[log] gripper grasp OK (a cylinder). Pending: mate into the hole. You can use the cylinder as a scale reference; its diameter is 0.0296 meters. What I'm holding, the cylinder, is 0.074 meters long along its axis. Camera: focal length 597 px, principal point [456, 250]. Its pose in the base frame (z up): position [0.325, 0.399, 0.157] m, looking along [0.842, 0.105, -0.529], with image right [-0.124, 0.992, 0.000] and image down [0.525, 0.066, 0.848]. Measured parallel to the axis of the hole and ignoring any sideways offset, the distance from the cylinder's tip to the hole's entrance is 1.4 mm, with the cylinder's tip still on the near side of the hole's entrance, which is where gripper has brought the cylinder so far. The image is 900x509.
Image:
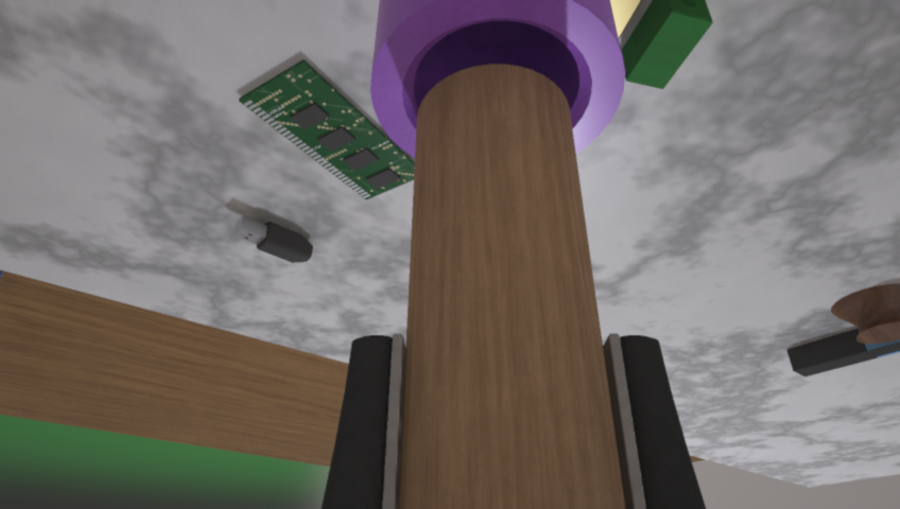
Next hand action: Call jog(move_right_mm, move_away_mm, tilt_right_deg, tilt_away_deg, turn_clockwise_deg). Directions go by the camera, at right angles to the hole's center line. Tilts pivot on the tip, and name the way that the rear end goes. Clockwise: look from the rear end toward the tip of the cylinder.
jog(0.9, -5.3, 0, 0, 0)
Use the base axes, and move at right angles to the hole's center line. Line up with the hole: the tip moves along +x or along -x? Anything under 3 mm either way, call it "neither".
-x
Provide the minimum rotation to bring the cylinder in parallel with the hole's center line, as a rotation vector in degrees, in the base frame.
[0, 0, 0]
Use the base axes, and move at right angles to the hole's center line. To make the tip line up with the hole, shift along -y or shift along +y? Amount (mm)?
0 mm
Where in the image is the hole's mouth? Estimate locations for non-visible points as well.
[496, 98]
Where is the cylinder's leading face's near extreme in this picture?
[489, 64]
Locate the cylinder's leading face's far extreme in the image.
[495, 172]
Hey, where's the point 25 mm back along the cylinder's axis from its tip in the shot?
[497, 231]
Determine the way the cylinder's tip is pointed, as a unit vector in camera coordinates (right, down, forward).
[0.00, -0.85, 0.53]
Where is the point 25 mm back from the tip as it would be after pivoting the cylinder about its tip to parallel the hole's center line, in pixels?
[497, 231]
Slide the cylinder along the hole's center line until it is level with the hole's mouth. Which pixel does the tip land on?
[492, 119]
